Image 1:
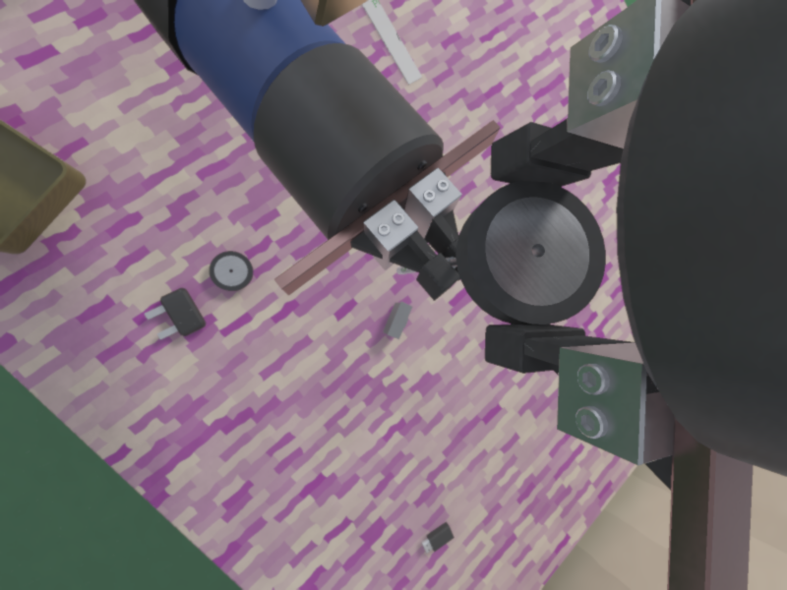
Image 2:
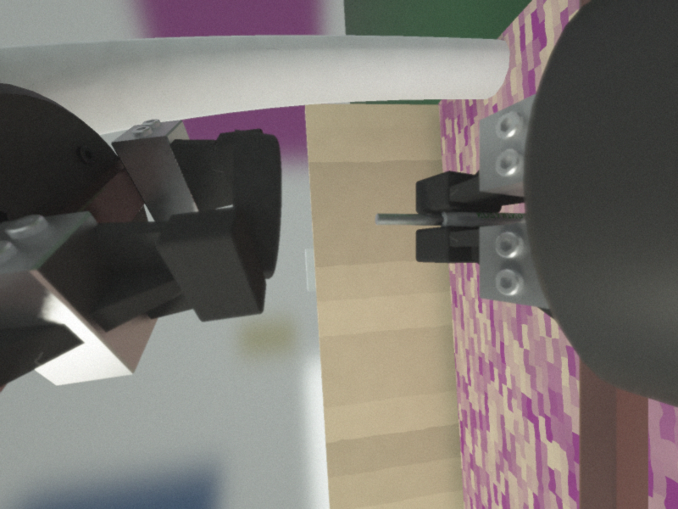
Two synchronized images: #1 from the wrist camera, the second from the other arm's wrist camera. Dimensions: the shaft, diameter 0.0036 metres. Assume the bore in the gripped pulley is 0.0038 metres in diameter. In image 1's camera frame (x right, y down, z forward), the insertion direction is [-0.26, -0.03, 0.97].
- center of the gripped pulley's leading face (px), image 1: [519, 258]
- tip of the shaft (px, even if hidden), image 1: [475, 259]
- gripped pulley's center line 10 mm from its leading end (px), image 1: [537, 251]
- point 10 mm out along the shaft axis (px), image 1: [489, 257]
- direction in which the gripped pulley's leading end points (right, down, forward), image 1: [-0.13, 0.11, 0.99]
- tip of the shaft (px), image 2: [376, 219]
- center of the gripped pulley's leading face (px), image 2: [272, 209]
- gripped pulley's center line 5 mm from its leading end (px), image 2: [254, 208]
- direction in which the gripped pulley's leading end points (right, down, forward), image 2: [0.95, 0.02, 0.32]
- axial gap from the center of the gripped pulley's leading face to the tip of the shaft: 30.9 mm
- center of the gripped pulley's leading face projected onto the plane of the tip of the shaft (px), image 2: [375, 210]
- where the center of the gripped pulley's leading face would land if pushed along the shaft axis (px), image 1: [471, 264]

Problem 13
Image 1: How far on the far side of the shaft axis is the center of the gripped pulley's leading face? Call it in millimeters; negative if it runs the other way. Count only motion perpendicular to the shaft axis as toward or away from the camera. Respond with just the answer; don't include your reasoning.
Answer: -2.0

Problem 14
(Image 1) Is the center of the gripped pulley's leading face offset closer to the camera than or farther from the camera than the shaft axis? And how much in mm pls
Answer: 2.0 mm closer

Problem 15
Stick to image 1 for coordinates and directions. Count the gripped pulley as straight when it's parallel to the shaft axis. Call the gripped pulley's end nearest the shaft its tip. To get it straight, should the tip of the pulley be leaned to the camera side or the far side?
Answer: Lean it 7° to the camera side.

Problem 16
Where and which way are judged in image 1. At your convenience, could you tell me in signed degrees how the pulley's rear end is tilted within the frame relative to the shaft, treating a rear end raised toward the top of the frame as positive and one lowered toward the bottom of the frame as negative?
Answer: +9°

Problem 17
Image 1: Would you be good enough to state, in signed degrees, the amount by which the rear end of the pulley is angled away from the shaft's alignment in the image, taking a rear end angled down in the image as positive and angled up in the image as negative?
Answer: -9°
